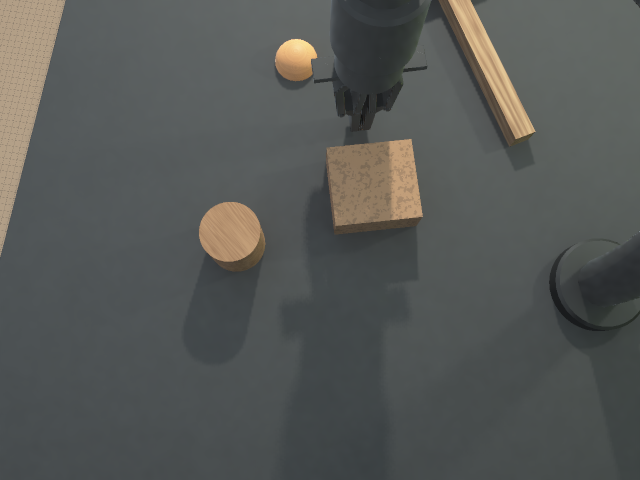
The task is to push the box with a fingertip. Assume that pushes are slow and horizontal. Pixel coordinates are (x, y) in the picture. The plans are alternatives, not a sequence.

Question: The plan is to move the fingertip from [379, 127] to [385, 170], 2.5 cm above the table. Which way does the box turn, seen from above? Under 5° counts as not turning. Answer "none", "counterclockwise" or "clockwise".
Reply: clockwise

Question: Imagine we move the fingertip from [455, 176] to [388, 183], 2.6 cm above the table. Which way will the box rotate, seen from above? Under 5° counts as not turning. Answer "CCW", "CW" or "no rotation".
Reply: no rotation

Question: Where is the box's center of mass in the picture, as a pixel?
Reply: [372, 187]
